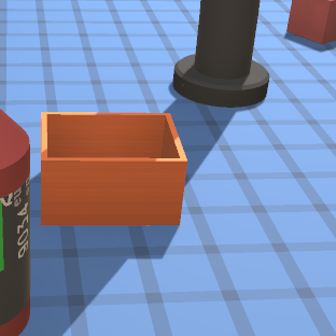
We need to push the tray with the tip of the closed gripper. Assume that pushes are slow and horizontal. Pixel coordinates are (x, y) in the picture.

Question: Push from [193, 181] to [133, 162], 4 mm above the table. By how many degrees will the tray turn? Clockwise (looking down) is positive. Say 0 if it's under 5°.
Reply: -29
